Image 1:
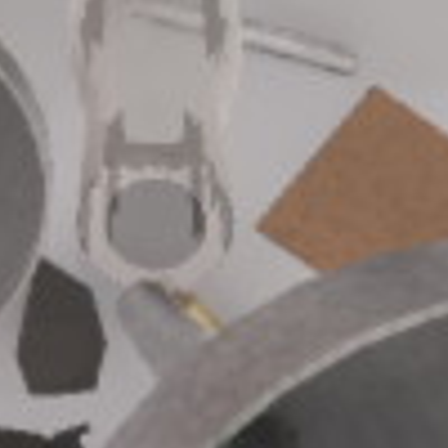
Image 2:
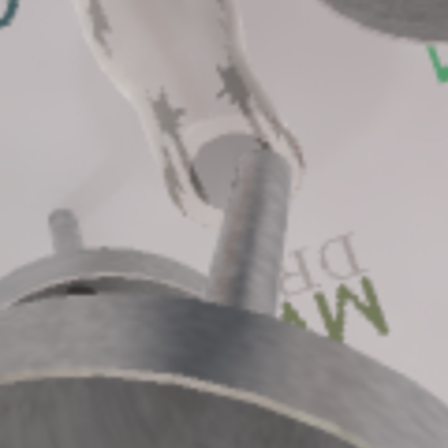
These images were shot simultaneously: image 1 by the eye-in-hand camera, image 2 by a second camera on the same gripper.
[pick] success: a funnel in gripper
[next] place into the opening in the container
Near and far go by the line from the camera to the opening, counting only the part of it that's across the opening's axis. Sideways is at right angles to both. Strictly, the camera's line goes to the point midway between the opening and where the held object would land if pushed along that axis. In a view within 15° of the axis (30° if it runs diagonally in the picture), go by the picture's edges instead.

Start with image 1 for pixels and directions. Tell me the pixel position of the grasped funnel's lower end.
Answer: x=144, y=308

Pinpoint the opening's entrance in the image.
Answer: x=155, y=224

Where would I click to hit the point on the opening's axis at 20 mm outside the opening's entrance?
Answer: x=155, y=303

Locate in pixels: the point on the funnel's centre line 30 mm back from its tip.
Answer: x=236, y=415

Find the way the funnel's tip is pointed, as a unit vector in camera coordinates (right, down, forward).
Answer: [-0.16, -0.19, 0.97]

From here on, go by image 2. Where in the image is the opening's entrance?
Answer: x=234, y=172

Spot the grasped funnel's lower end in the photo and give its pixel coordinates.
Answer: x=264, y=172

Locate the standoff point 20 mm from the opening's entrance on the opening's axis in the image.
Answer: x=267, y=241

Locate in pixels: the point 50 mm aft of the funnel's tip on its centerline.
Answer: x=216, y=420

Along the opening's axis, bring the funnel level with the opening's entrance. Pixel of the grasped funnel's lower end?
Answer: x=246, y=137

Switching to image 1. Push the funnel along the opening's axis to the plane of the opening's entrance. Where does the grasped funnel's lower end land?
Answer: x=144, y=265

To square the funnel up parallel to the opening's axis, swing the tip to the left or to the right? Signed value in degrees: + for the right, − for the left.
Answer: +17

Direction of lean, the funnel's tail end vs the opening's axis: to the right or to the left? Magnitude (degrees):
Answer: right, 17 degrees

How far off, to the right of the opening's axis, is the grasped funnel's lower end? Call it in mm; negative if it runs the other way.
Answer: -1.2

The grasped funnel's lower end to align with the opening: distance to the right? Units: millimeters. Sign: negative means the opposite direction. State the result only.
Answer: +1.2

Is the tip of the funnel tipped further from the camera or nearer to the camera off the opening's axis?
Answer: further

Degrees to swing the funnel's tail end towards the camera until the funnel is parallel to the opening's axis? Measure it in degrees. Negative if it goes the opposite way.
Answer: -7

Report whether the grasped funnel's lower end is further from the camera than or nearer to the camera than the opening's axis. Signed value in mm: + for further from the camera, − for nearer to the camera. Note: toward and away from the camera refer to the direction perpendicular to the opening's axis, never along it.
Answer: +5.0

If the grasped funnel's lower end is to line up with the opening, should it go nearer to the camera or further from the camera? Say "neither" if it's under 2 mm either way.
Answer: nearer

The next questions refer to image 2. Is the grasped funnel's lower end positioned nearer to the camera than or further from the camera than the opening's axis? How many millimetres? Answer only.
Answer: nearer, 3.9 mm
